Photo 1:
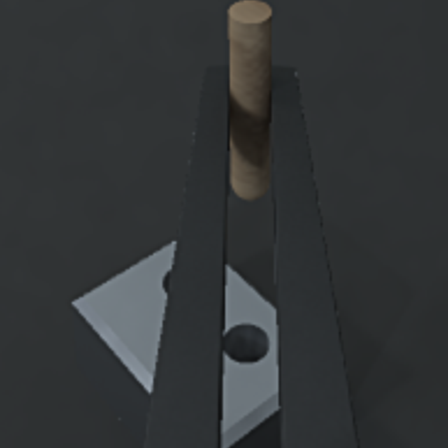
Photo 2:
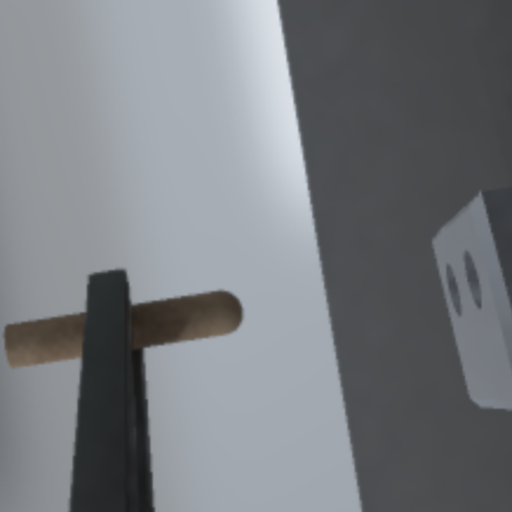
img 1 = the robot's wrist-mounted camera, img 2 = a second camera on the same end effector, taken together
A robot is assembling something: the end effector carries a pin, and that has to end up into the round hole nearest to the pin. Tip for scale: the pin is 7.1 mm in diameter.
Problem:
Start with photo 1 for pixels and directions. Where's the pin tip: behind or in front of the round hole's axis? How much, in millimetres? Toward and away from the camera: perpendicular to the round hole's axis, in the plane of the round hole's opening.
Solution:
behind, 0.5 mm
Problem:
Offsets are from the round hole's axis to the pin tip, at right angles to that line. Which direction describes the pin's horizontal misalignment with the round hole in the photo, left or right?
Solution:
Right
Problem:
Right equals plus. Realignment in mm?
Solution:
-0.9 mm
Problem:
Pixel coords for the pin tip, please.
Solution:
(250, 194)
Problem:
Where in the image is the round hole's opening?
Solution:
(246, 343)
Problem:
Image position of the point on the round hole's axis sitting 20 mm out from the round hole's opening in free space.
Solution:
(245, 265)
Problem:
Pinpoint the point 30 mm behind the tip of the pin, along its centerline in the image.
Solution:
(250, 56)
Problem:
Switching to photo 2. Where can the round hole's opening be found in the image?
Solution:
(472, 279)
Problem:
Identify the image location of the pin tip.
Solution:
(242, 309)
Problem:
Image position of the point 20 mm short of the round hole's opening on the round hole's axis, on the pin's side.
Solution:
(346, 299)
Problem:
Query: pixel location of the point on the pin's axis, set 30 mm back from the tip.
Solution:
(62, 338)
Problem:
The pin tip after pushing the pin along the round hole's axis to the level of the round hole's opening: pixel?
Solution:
(471, 272)
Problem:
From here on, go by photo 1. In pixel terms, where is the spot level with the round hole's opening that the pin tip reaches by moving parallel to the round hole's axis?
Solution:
(250, 341)
